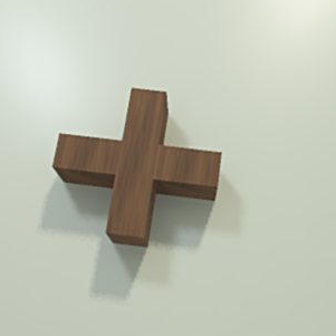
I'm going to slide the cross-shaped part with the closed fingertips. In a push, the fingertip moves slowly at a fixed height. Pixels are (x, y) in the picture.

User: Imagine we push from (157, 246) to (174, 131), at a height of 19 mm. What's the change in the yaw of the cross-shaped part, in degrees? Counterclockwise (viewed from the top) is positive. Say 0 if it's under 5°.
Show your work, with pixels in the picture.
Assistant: In the picture, it goes mostly up.
The center of mass is at (139, 168). Projected to the push's height, it's at (138, 162).
The push's line passes right of the center of mass.
Pushing up, right of the center of mass, turns it counterclockwise.
Answer: 39
